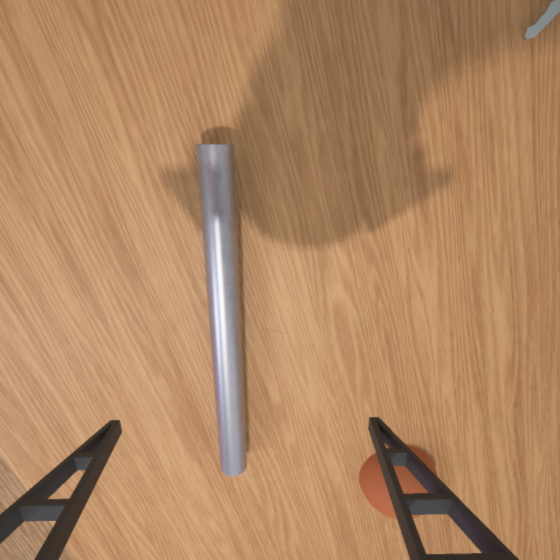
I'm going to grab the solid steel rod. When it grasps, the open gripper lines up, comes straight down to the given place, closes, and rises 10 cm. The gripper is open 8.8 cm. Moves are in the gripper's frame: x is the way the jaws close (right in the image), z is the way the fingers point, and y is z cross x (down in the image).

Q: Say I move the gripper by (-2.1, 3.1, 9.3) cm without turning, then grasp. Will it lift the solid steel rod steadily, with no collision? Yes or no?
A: No

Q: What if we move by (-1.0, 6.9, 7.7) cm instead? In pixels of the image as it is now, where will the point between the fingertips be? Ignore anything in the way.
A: (241, 423)

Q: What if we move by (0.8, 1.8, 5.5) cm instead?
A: (270, 374)

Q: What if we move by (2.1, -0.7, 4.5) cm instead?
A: (297, 342)

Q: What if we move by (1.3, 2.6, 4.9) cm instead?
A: (280, 395)

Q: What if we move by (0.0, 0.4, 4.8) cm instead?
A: (252, 358)

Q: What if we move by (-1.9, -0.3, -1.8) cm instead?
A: (180, 458)

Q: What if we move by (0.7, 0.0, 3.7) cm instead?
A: (267, 364)
